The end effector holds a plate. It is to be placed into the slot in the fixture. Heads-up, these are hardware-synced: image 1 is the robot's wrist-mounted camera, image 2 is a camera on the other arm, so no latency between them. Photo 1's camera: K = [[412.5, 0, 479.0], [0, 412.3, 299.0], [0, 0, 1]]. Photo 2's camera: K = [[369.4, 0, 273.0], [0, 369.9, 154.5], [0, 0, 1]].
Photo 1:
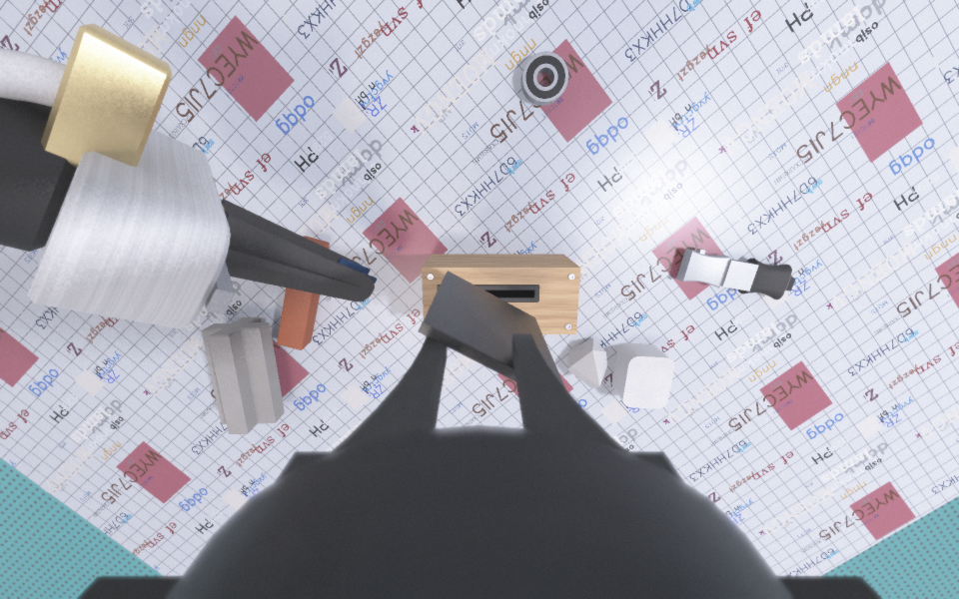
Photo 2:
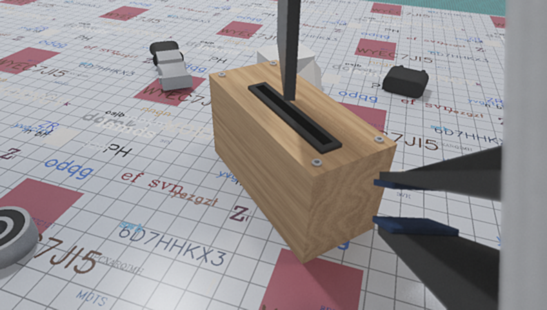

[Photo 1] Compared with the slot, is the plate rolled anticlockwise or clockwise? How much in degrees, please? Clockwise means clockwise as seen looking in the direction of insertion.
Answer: 29 deg clockwise

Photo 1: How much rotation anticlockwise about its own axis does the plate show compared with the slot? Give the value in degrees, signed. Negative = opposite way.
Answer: -29

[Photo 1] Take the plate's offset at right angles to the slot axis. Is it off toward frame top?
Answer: Yes

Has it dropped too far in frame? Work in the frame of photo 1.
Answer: No

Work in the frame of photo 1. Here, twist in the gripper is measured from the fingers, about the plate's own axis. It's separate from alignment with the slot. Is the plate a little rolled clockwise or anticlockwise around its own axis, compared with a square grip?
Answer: Clockwise

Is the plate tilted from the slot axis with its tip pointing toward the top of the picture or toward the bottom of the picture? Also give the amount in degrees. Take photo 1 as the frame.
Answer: 1 deg down
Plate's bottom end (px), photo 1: [490, 297]
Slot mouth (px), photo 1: [488, 293]
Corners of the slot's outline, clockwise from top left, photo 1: [441, 289], [534, 289], [534, 297], [441, 297]
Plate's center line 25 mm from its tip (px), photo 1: [491, 309]
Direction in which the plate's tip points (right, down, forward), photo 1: [0.01, -0.24, 0.97]
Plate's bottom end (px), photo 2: [284, 66]
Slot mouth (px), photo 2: [289, 111]
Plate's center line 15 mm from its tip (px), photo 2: [285, 31]
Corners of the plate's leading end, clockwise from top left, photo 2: [276, 41], [285, 41], [295, 101], [283, 101]
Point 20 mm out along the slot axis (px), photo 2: [292, 70]
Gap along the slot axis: 22.3 mm
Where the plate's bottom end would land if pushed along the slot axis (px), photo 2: [282, 112]
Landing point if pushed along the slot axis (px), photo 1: [489, 287]
